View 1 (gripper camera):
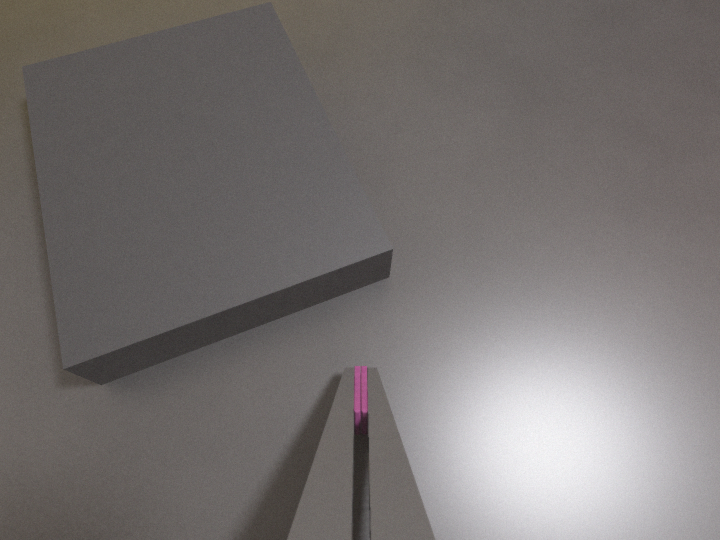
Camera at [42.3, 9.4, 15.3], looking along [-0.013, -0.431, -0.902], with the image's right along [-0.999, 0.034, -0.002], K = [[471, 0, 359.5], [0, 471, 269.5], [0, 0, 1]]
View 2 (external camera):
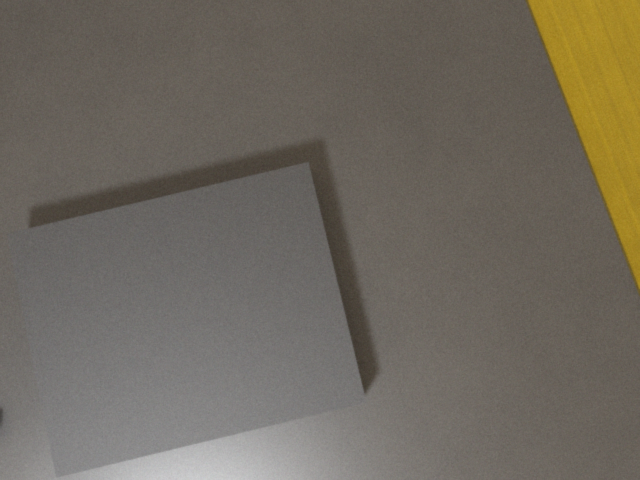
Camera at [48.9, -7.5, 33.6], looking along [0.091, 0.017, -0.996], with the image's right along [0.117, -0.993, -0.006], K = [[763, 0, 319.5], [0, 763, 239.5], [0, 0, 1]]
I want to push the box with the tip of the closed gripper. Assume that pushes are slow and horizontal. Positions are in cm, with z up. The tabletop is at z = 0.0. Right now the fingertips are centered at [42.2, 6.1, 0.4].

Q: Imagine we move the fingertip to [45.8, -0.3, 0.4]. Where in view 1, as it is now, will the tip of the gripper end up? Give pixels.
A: [258, 209]

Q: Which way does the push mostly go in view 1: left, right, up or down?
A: up

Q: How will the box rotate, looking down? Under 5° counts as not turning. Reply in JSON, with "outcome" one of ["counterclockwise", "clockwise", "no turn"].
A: {"outcome": "counterclockwise"}

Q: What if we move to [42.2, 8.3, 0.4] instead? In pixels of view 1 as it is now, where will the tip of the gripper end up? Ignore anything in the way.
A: [363, 452]

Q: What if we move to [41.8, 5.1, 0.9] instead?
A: [371, 341]
